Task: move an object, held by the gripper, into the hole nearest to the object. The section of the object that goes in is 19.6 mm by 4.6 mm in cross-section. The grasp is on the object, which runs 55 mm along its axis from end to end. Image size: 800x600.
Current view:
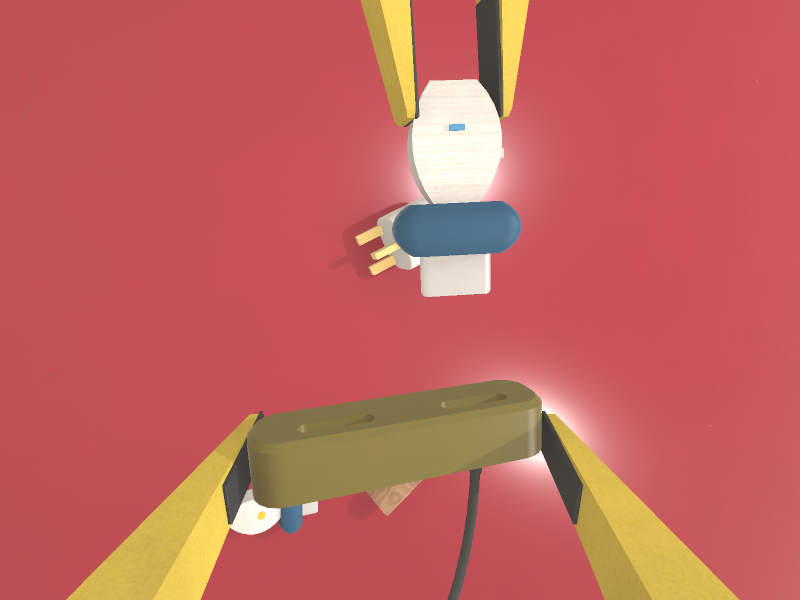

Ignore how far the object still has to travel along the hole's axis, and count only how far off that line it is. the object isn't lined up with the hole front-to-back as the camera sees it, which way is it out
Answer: back, away from the camera
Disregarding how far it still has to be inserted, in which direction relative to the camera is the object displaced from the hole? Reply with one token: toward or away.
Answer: away
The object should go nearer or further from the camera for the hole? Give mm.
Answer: Nearer, 5.4 mm.
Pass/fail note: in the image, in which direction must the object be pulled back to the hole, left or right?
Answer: Right
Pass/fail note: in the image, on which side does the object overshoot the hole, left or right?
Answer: Left
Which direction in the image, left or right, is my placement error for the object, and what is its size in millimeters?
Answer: Left, 4.4 mm
